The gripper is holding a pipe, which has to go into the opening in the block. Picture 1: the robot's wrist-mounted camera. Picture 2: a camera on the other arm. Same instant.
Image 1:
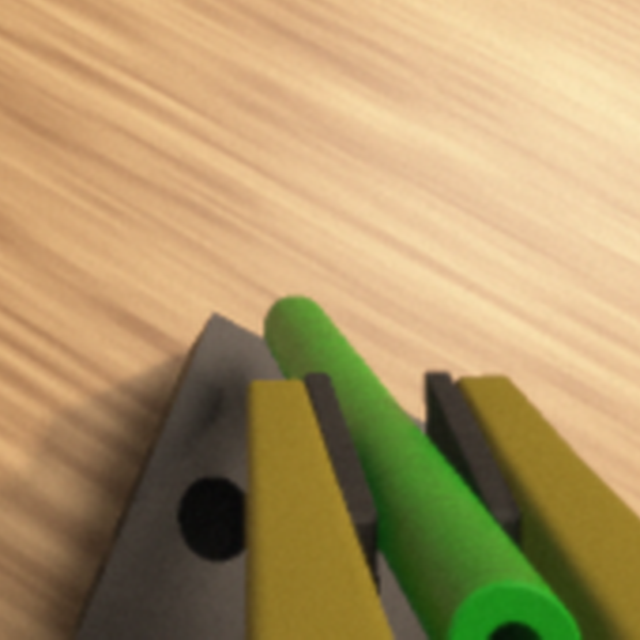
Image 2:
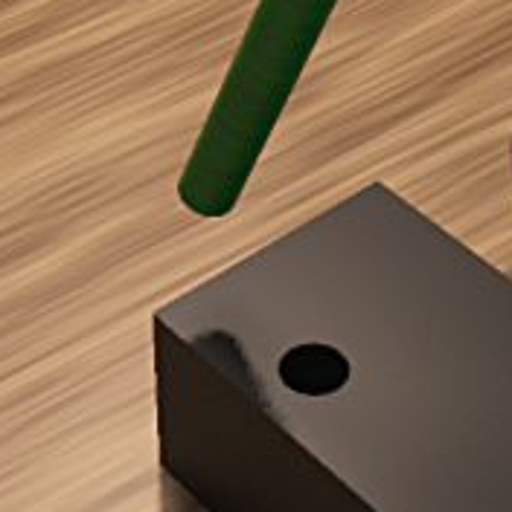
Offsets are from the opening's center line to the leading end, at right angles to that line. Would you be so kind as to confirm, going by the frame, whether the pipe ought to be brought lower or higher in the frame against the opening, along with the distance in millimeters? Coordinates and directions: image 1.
Lower, 20.8 mm
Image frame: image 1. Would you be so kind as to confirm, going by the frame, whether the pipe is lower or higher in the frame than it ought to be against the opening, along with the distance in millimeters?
Higher, 20.8 mm
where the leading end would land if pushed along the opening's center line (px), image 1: x=276, y=350
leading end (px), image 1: x=296, y=330
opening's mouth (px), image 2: x=314, y=369
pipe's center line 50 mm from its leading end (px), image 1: x=369, y=438
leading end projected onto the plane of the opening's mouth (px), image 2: x=208, y=284
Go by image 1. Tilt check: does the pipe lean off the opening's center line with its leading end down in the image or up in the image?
up
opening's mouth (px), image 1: x=215, y=518
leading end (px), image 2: x=207, y=192
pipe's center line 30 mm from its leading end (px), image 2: x=274, y=50
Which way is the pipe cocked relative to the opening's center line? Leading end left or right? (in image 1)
right
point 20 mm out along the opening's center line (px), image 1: x=233, y=510
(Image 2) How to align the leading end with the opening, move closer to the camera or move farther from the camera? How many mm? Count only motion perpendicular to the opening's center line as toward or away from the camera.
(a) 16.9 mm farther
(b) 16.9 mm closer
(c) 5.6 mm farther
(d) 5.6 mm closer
b
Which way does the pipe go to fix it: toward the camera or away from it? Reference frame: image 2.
Toward the camera, 16.9 mm.
